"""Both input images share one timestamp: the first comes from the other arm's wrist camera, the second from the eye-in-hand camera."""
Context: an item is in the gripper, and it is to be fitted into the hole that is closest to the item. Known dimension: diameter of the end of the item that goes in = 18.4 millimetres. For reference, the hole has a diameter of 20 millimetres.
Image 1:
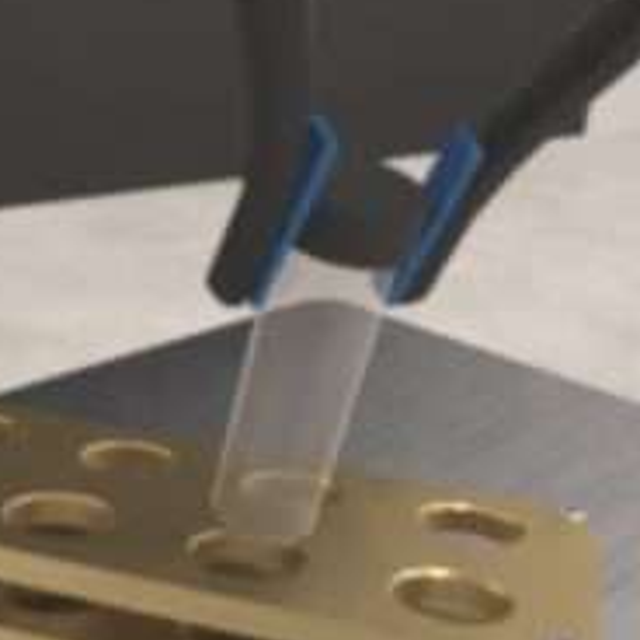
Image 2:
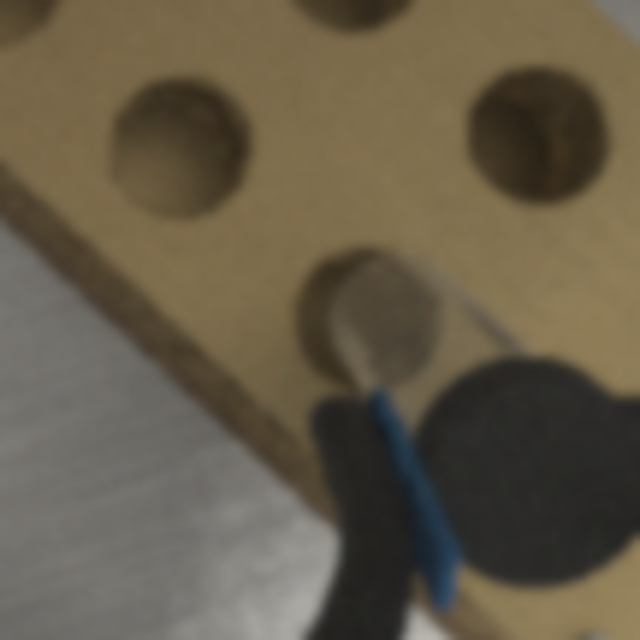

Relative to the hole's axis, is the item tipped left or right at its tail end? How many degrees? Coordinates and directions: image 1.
7° right
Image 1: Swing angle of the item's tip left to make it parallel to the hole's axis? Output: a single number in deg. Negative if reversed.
-7
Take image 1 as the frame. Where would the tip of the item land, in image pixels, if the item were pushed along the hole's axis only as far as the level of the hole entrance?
(257, 552)
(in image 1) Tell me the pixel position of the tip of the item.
(261, 515)
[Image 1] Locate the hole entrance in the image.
(246, 553)
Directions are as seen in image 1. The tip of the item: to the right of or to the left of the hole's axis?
right
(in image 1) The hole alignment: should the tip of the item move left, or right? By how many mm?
1.9 mm left
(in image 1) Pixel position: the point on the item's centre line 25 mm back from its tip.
(294, 399)
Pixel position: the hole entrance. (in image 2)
(367, 318)
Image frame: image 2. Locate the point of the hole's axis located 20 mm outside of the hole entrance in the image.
(407, 309)
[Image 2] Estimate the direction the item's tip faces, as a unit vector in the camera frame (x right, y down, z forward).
[0.04, -0.28, 0.96]
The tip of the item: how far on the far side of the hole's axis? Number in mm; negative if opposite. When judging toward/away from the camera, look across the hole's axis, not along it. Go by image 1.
0.9
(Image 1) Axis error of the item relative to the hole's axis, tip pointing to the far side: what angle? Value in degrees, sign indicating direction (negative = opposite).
17
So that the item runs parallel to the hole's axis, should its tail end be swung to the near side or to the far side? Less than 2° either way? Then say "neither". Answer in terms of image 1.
far side
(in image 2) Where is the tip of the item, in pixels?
(396, 316)
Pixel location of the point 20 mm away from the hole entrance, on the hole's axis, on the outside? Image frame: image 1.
(258, 446)
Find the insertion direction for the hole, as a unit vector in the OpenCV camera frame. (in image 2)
[0.00, 0.04, 1.00]
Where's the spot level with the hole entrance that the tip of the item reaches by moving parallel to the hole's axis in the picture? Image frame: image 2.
(382, 319)
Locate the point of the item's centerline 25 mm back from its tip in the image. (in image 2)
(442, 370)
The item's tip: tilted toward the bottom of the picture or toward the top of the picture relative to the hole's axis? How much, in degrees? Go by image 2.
18° up
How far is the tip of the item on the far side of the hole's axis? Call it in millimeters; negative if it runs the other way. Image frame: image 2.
2.0
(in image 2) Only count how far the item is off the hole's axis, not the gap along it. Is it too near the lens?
No
